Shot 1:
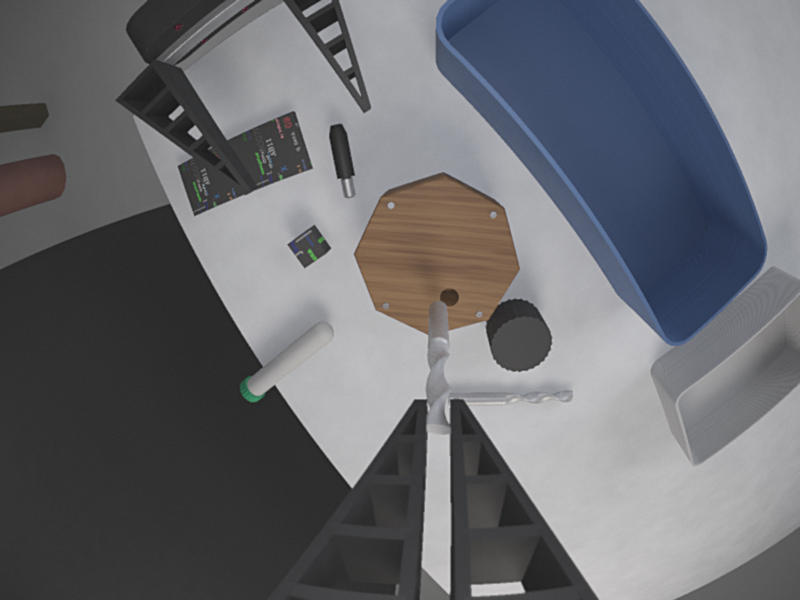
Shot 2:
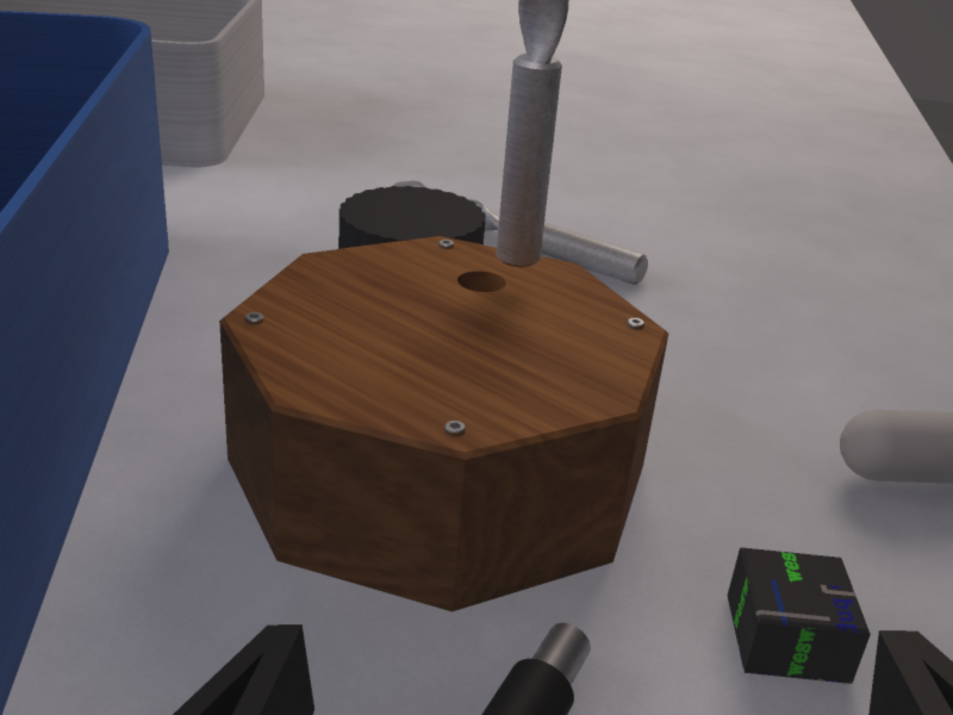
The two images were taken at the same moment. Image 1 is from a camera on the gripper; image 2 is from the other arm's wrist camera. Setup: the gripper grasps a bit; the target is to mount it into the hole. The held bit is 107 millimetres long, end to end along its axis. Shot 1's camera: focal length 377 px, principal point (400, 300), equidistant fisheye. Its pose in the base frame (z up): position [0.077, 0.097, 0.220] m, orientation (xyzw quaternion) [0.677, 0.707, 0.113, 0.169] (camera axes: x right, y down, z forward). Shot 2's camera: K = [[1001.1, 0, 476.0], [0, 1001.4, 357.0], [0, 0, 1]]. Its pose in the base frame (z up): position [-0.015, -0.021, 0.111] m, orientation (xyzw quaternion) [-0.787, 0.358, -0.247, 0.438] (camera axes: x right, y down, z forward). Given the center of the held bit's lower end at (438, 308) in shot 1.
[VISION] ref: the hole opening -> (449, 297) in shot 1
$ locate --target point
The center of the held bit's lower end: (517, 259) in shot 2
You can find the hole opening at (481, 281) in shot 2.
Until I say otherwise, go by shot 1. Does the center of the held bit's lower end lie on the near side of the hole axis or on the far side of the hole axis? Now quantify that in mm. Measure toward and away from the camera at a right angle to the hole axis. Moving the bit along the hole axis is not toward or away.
Far side, 4 mm
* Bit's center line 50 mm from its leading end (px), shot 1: (438, 350)
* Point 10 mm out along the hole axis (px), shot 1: (450, 303)
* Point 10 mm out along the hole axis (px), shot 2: (484, 243)
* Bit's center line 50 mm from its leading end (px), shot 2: (539, 49)
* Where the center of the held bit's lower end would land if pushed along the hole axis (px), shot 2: (515, 284)
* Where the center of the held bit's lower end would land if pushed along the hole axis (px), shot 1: (438, 304)
